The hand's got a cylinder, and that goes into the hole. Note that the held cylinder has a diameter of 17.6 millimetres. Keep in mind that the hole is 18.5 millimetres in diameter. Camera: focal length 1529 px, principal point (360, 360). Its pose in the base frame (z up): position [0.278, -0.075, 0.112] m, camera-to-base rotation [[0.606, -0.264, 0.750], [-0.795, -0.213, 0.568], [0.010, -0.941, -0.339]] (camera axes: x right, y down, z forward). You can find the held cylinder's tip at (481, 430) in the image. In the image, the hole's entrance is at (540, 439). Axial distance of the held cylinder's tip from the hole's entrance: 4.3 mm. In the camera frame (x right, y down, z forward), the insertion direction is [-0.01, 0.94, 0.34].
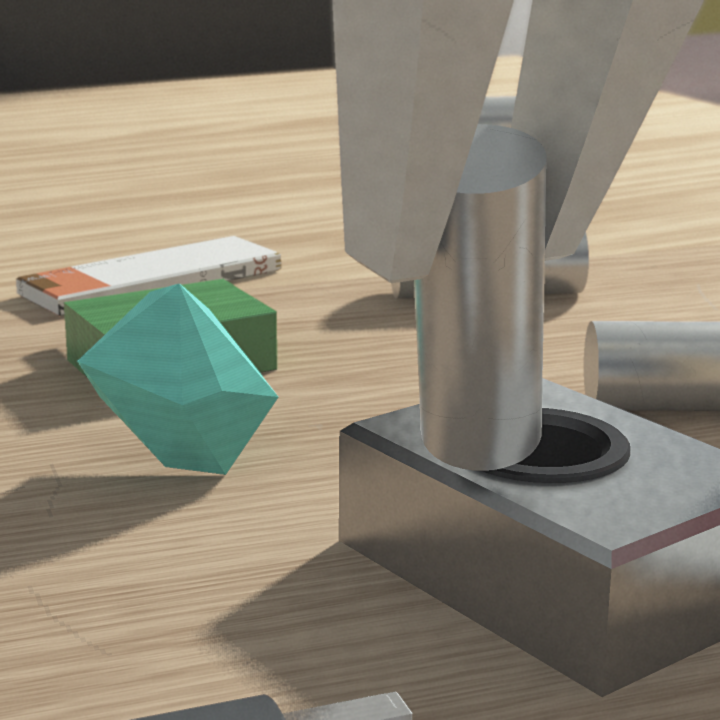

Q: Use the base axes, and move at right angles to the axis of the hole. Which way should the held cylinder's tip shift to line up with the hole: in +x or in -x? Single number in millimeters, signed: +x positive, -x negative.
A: 11.7
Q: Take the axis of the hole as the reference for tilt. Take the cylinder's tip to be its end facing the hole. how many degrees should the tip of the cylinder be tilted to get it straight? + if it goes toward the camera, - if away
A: +18°
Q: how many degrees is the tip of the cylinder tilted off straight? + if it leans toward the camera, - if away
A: -18°
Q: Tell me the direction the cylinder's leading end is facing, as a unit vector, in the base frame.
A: [0.28, 0.13, -0.95]
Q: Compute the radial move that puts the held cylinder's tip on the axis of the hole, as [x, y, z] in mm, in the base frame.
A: [11.7, -3.3, 0.0]
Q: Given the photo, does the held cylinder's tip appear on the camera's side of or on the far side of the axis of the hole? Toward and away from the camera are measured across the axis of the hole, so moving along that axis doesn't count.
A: Camera's side
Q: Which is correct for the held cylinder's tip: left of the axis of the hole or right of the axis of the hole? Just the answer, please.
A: Left
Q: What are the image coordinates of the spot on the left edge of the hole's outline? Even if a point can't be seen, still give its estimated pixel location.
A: (479, 435)
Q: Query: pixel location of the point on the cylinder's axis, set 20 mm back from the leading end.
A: (479, 319)
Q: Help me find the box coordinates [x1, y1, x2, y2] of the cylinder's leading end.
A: [421, 393, 541, 470]
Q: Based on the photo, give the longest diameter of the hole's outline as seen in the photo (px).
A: 122
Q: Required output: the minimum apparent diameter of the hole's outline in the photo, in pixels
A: 46
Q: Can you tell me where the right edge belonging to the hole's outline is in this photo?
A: (602, 442)
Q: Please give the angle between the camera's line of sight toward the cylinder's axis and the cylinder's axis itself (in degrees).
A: 50
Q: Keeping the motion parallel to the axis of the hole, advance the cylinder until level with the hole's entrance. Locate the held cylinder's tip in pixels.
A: (480, 457)
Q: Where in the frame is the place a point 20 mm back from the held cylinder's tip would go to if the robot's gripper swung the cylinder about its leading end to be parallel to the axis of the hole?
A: (486, 300)
